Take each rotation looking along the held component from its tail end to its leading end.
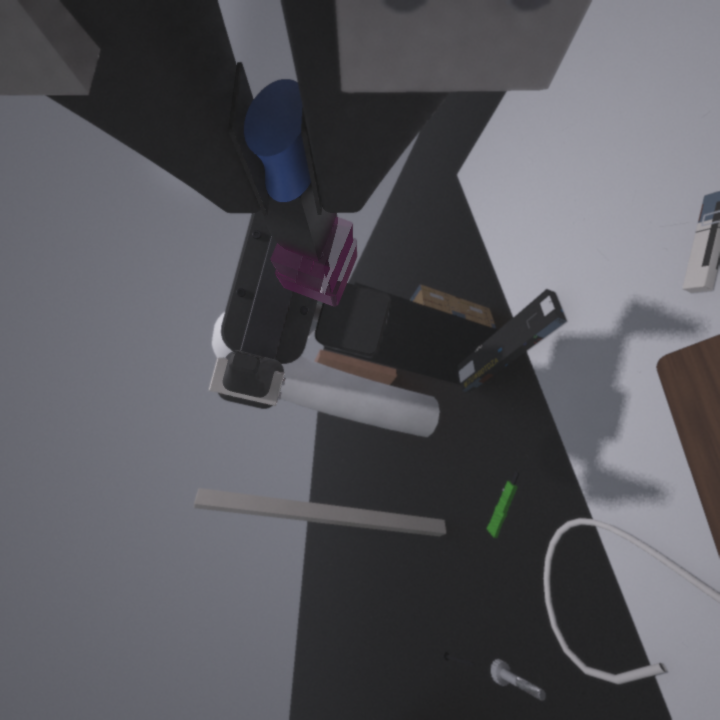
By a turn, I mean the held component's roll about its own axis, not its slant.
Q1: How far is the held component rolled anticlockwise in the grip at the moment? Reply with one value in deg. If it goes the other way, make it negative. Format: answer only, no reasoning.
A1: -21
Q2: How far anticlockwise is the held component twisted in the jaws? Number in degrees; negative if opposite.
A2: -21
